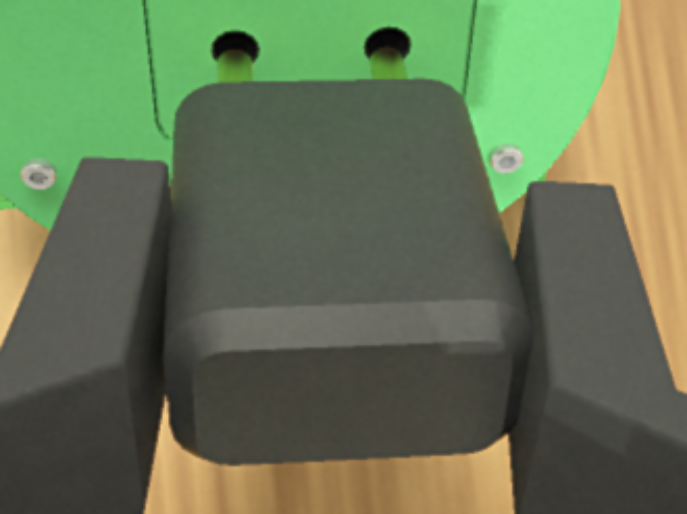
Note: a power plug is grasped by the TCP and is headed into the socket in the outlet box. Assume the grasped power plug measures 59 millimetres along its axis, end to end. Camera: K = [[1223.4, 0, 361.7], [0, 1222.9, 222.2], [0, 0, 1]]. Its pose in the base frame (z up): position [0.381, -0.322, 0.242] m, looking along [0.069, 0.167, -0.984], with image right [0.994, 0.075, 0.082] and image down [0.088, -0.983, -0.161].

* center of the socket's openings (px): [311, 48]
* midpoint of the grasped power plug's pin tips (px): [310, 61]
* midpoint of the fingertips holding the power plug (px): [344, 255]
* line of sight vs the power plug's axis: 31°
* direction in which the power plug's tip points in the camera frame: [-0.10, -0.62, 0.78]
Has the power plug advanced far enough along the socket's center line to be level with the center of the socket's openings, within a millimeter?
yes
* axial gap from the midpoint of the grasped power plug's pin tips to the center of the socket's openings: 0 mm
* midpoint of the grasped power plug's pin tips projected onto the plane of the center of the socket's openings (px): [310, 59]
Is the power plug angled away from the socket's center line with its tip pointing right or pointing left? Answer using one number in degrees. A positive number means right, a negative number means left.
-1
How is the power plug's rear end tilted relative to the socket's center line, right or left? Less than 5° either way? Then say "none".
none
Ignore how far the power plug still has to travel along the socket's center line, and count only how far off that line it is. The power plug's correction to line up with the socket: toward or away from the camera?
Toward
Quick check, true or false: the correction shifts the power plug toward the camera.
True
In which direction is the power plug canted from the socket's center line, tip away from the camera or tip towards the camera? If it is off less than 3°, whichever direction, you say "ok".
away
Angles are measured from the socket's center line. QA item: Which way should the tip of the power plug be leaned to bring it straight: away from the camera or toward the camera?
The tip should be leaned 6° toward the camera.
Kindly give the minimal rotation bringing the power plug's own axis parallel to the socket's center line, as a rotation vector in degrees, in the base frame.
[6, 1, 0]
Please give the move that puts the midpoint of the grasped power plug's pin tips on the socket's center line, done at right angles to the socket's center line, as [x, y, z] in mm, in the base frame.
[0.0, 1.1, 1.4]
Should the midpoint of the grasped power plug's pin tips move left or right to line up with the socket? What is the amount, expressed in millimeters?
0 mm
